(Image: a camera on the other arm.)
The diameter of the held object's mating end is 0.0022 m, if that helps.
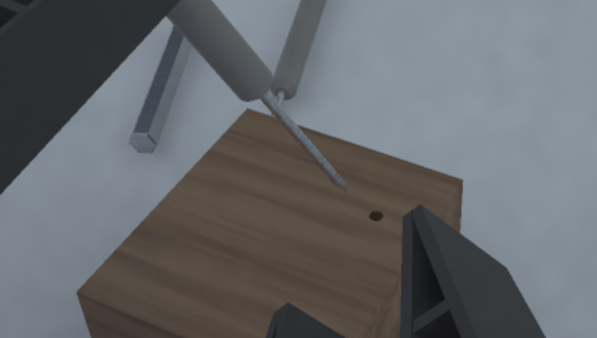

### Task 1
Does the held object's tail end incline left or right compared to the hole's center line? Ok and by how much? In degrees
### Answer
25° left
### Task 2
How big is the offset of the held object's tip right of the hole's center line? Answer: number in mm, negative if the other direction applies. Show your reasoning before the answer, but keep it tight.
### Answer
Lower end at (346, 191), hole at (376, 216)
Gap along the axis ≈ 10.7 mm
Pushed straight in, it lands at (348, 225)
Its miss has a component of 28.3 px left
Scale that way ≈ 4.4 px/mm
Offset = 28.3 / 4.4 = 6.4 mm
Answer: -6.4
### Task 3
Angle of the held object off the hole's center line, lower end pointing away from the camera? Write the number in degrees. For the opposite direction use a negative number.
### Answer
9
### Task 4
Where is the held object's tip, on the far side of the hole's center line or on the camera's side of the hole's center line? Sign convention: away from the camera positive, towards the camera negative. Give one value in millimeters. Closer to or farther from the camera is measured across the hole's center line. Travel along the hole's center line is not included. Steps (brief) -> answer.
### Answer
Lower end at (346, 191), hole at (376, 216)
Gap along the axis ≈ 10.7 mm
Pushed straight in, it lands at (348, 225)
Its miss has a component of 8.7 px towards the camera
Scale that way ≈ 3.11 px/mm
Offset = 8.7 / 3.11 = 2.8 mm
Answer: -2.8
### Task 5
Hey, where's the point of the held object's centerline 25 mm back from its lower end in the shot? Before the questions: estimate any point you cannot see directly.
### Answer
(289, 124)
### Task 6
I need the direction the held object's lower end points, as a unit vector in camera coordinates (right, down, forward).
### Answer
[0.43, 0.49, 0.76]
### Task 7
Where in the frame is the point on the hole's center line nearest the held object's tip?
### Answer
(375, 181)
